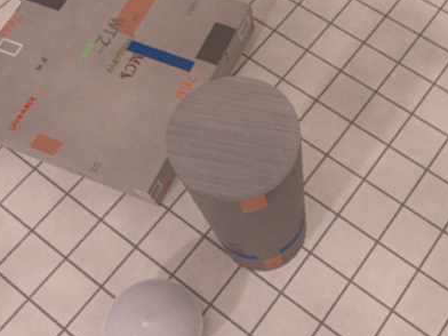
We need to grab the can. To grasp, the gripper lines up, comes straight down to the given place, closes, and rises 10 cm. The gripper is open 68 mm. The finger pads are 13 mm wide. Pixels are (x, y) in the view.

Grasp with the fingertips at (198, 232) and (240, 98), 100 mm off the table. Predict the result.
It's held firmly, and lifts cleanly.
